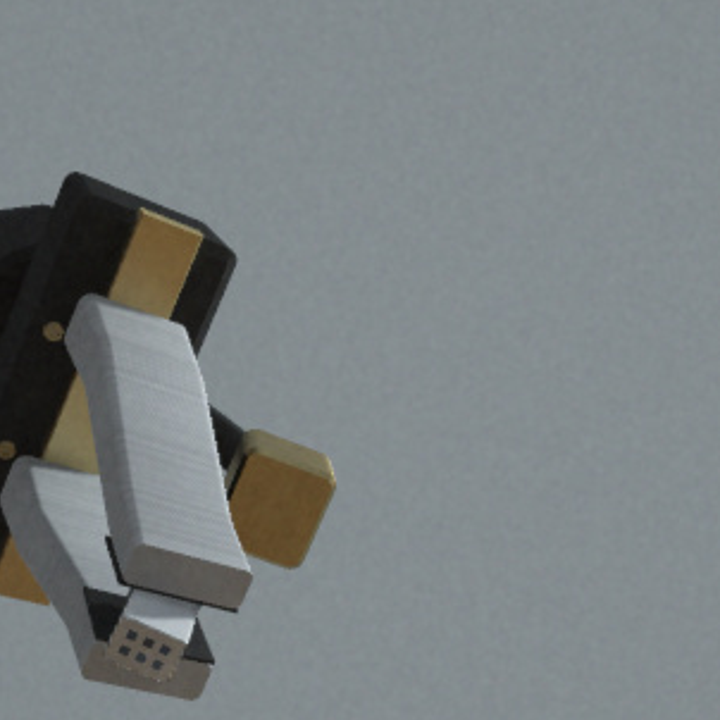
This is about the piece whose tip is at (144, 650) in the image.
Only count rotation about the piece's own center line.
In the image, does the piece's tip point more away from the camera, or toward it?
Toward
